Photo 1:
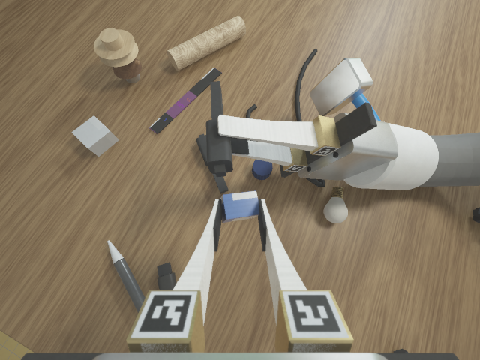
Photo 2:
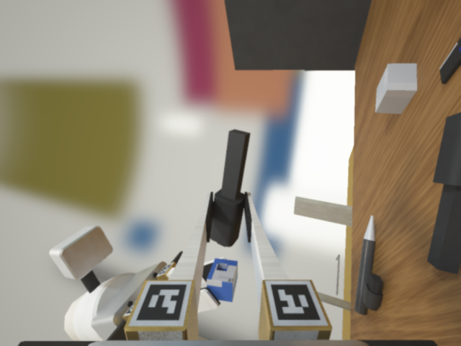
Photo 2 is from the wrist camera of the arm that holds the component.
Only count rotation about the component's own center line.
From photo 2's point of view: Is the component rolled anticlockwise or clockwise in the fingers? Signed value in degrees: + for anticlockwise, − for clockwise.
-27.4
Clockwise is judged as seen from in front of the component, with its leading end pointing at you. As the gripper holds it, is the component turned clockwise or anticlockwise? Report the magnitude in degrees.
27.4 degrees anticlockwise
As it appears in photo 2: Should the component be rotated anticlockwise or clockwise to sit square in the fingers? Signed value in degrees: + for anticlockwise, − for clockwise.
27.4
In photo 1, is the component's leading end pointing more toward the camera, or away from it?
toward
